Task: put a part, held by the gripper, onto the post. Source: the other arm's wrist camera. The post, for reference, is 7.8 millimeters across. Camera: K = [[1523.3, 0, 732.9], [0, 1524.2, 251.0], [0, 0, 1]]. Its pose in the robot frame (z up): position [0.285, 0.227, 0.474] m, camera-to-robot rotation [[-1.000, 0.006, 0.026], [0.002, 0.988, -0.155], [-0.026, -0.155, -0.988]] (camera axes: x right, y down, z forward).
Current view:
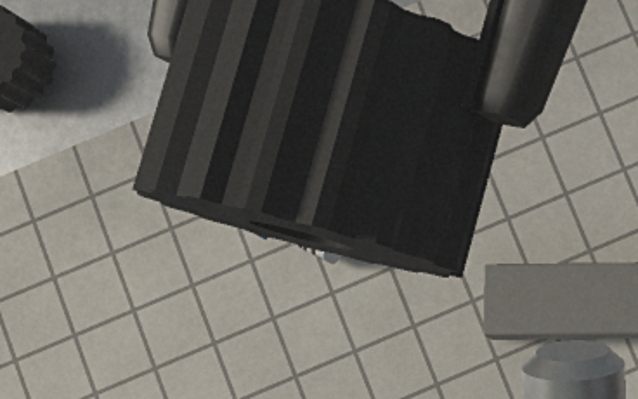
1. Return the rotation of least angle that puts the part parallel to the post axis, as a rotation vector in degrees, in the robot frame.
[-21, 5, 13]
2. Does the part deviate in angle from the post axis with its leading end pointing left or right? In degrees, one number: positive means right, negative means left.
-18
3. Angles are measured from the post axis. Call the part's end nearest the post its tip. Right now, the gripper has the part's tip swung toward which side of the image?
Left
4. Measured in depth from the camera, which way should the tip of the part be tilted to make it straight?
Away from the camera
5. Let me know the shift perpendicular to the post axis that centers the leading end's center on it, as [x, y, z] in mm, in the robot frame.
[-21.4, 1.7, 4.3]
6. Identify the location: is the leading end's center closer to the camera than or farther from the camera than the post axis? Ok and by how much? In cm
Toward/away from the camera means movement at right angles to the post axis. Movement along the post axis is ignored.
Farther, 0.93 cm
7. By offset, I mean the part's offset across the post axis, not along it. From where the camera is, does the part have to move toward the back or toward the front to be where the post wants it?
front
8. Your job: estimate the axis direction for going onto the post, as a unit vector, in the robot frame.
[0.00, 0.93, -0.38]
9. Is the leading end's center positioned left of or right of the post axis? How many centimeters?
Left, 1.98 cm
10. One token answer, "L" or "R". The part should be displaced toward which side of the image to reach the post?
R
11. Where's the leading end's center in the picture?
(301, 235)
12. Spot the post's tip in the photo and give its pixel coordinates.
(572, 350)
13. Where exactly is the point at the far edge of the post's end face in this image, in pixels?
(569, 340)
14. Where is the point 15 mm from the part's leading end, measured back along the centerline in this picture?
(353, 52)
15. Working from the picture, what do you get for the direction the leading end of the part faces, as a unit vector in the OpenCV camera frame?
[-0.23, 0.96, -0.13]
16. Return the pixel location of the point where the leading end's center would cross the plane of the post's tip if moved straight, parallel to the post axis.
(309, 334)
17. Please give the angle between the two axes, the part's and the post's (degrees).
25 degrees
